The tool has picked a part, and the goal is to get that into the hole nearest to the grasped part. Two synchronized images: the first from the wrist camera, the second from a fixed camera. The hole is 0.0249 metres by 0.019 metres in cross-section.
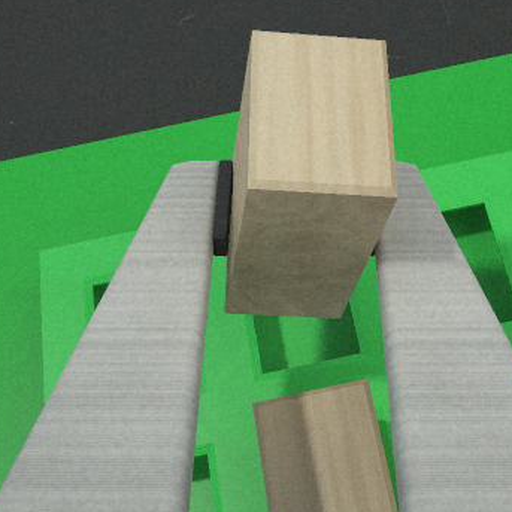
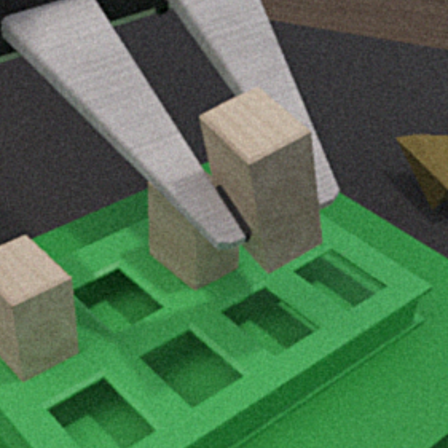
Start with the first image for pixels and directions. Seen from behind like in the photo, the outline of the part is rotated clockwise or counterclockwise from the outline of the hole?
clockwise

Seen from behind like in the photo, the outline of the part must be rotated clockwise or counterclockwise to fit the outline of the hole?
counterclockwise

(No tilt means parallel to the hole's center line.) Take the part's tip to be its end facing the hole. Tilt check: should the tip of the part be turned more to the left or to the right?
right

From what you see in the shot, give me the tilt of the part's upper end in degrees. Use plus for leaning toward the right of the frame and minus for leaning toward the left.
14°

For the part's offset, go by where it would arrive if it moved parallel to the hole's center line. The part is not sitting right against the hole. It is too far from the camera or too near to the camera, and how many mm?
Too near to the camera, by 2 mm.

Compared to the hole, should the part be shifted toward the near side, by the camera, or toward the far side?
Toward the far side, 2 mm.

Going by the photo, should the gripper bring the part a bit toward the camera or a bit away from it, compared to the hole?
A bit away from the camera, 2 mm.
